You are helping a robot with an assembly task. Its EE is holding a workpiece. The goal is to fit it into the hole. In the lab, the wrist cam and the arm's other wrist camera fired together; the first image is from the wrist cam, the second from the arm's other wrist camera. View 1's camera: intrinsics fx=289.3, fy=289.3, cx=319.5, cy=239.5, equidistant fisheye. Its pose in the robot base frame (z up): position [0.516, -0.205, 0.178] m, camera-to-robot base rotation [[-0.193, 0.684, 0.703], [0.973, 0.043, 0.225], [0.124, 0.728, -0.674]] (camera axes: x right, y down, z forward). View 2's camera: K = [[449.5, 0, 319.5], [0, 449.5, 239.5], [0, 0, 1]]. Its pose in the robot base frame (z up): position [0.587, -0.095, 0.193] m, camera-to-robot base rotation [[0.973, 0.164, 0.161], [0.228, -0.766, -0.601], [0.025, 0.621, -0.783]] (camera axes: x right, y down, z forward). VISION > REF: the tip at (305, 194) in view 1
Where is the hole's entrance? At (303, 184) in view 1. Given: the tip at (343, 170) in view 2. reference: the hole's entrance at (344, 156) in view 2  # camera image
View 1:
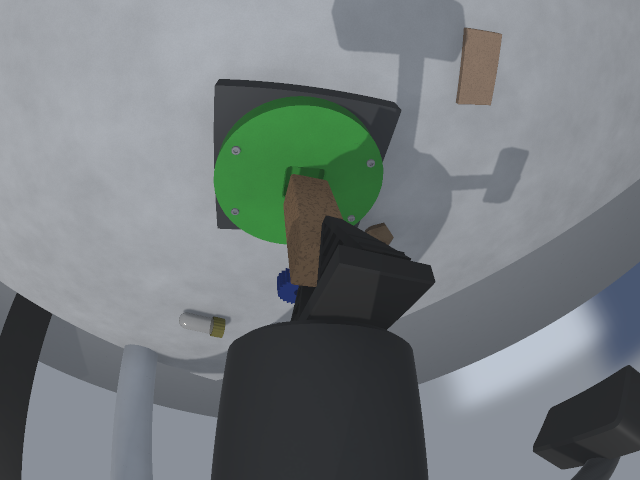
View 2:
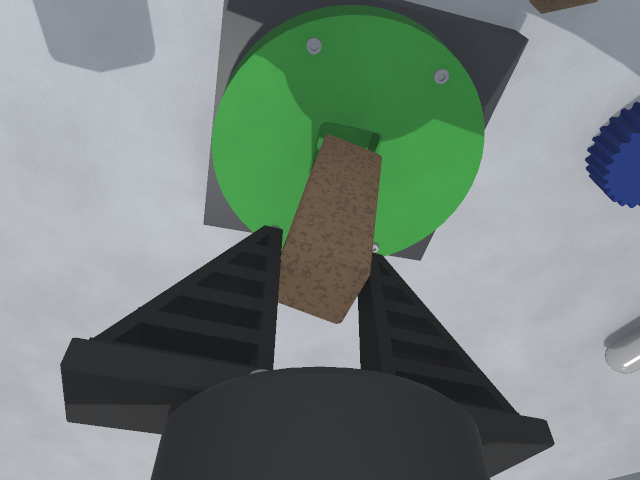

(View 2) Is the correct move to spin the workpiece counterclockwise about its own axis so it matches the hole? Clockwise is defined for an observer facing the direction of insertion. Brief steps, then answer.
Across its tip, its midline runs from (316, 158) to (371, 181)
Matched to the hole, that would run from (315, 161) to (372, 178)
So it's rolled about 6° clockwise
Answer: Yes
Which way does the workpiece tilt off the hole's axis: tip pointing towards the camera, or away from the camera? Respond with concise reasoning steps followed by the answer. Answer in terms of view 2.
Tip at (343, 170)
50 mm back along its center line: (324, 249)
If it were straight, that would be at (355, 254)
The difference has a component of 8.0 px towards the camera
At about 2.61 px/mm, that's 8.0 / 2.61 = 3.1 mm
Its back end leans asin(3.1 / 50) = 4° that way, so its tip points away from the camera
Answer: Away
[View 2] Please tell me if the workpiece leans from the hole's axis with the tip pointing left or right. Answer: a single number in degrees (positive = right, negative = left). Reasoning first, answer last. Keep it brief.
Tip at (343, 170)
50 mm back along its center line: (324, 249)
If it were straight, that would be at (355, 254)
The difference has a component of 29.4 px left
At about 3.41 px/mm, that's 29.4 / 3.41 = 8.6 mm
Its back end leans asin(8.6 / 50) = 10° that way, so its tip points right
Answer: 10
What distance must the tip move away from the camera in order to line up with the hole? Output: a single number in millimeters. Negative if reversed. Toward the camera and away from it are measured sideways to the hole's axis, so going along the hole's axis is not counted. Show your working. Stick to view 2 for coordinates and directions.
View 2: tip at (343, 170), hole at (344, 156)
View 1: tip at (305, 194), hole at (303, 184)
Let g be the gap along the axis, d the offset away from view 2's camera, and s the offset to the right in view 2
s ≈ -1.1 mm
In view 2 it looks 5.1 mm out along the axis: 0.47 g + 0.88 d + 0.01 s = 5.1
In view 1 it looks 5.9 mm out along the axis: 0.59 g + 0.09 d + 0.8 s = 5.9
Solving: g = 11.5 mm, d = -0.4 mm
Answer: 0.4
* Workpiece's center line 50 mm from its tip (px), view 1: (317, 244)
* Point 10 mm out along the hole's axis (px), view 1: (304, 194)
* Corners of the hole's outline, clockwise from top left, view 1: (287, 167), (325, 170), (318, 200), (282, 197)
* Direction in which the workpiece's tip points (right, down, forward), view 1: [-0.15, -0.59, 0.79]
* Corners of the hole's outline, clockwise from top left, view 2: (322, 123), (381, 135), (364, 186), (309, 175)
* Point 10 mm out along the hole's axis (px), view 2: (346, 168)
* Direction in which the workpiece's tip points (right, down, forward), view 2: [0.16, -0.59, 0.79]
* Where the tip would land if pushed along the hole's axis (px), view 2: (341, 155)
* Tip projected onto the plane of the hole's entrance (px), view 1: (303, 182)
